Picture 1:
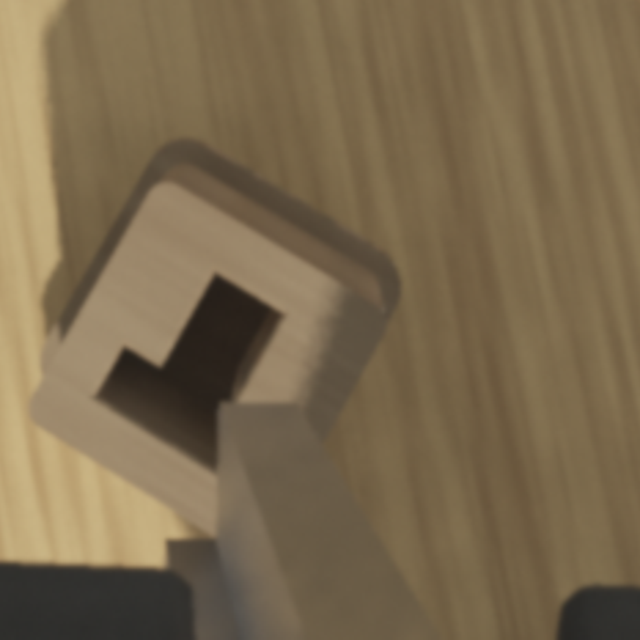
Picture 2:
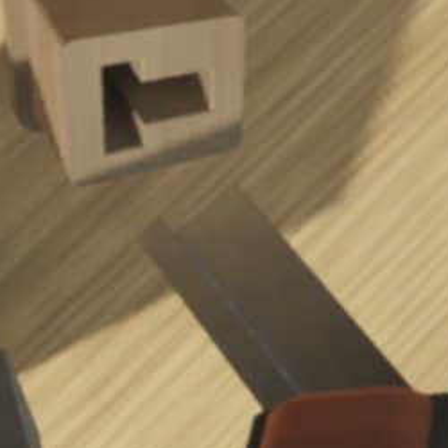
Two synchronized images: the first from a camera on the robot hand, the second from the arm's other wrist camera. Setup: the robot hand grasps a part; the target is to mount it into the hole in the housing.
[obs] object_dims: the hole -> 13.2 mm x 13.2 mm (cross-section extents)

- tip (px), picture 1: (255, 496)
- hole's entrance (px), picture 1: (207, 365)
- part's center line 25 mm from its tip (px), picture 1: (300, 618)
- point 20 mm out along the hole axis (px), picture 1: (186, 433)
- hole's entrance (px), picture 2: (159, 100)
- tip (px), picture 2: (203, 225)
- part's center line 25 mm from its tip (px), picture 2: (315, 366)
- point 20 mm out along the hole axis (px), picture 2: (219, 186)
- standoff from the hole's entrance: 1.9 cm
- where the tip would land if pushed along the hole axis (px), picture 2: (148, 141)
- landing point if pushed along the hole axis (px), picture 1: (265, 422)
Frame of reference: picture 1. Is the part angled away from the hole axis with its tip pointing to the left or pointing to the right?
left
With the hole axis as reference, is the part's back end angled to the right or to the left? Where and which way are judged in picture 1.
right
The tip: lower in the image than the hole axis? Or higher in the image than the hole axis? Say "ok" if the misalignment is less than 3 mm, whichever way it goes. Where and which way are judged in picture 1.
lower
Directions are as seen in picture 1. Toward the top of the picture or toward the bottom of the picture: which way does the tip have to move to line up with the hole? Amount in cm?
up, 0.4 cm
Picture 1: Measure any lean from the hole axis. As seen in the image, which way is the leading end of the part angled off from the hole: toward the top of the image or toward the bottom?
bottom
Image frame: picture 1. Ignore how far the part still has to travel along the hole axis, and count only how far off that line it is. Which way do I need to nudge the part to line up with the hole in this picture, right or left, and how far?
Left, 5 mm
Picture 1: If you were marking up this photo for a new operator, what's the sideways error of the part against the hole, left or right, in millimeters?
Right, 5 mm
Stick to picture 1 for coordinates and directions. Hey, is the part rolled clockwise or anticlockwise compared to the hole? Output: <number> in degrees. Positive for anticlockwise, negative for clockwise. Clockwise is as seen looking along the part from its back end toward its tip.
29
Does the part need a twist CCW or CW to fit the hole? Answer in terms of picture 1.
It needs a 29° twist CW.
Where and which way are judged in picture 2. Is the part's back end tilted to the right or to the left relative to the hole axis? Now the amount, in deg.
right, 4 degrees
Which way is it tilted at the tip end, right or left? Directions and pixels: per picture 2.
left
